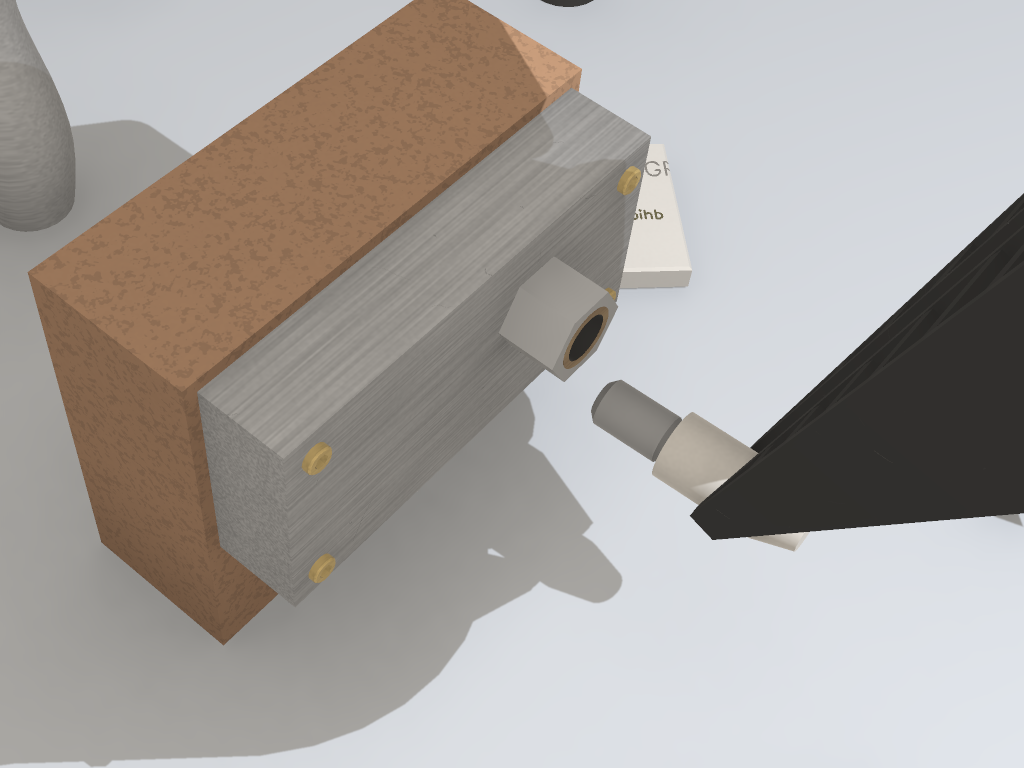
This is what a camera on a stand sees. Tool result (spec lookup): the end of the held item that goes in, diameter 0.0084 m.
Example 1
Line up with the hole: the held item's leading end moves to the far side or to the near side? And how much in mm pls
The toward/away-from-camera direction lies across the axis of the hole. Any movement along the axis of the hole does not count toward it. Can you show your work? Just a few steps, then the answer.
Tip at (601, 397), hole at (585, 337)
Gap along the axis ≈ 4.4 mm
Pushed straight in, it lands at (580, 383)
Its miss has a component of 20.8 px to the far side
Scale that way ≈ 1.88 px/mm
Offset = 20.8 / 1.88 = 11.1 mm
=> Near side, 11.1 mm
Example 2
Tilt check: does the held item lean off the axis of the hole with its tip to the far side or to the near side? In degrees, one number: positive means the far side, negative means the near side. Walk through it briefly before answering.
If it were straight, the held item would be seen about 74° from end-on
It's seen about 76° from end-on
Its rear end leans 76 - 74 = 2° to the far side, so its tip points to the near side
=> -2
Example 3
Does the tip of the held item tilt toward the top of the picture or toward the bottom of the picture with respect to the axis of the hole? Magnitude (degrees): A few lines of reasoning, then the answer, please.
Tip at (601, 397)
20 mm back along its center line: (704, 464)
If it were straight, that would be at (701, 466)
The difference has a component of 3.9 px toward the top of the picture
At about 6.33 px/mm, that's 3.9 / 6.33 = 0.6 mm
Its rear end leans asin(0.6 / 20) = 2° that way, so its tip points toward the bottom of the picture
=> Down, 2 degrees
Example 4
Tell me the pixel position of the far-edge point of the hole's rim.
(592, 342)
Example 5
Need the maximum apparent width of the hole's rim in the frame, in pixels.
56 px
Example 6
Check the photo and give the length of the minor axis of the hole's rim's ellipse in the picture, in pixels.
17 px
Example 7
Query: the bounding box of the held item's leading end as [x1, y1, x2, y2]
[591, 382, 611, 413]
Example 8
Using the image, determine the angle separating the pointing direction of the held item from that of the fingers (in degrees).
68 degrees
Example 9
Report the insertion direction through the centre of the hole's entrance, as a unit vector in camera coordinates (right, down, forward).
[-0.77, -0.54, 0.33]
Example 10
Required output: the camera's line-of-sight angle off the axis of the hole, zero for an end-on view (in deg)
72 degrees
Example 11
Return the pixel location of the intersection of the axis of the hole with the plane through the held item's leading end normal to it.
(608, 352)
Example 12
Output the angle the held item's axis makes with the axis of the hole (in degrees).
3 degrees
